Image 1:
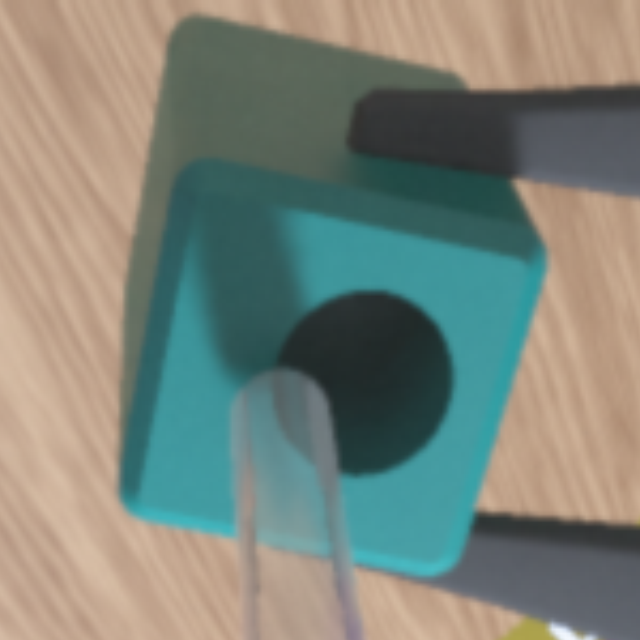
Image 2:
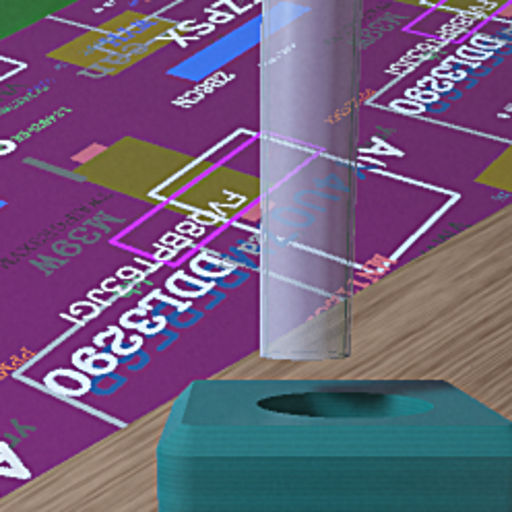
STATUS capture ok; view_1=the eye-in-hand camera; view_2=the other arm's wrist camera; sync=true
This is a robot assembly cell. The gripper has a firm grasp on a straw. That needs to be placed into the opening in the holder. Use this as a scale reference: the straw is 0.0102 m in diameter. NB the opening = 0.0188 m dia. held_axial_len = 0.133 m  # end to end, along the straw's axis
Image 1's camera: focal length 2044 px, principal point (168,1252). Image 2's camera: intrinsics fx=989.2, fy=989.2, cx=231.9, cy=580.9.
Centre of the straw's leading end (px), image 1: (279,421)
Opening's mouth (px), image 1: (362,385)
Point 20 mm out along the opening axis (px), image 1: (378,458)
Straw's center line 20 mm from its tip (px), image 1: (287,497)
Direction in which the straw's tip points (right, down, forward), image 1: [0.00, -0.67, 0.75]
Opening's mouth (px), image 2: (344,403)
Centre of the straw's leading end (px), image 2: (305,355)
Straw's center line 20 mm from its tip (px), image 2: (308,164)
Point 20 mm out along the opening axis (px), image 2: (351,203)
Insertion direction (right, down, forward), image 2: [0.00, 0.95, 0.32]
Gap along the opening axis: 4.3 mm
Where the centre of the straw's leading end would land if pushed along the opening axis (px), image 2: (304,393)
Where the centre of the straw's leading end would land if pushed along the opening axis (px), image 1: (277,406)
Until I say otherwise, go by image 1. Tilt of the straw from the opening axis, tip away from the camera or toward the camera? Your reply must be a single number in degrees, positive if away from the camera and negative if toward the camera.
0
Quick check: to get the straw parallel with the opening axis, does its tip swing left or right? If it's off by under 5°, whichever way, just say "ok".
ok
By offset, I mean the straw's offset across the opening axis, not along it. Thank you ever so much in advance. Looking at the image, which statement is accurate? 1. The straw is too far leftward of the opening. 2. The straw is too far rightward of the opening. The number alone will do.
1
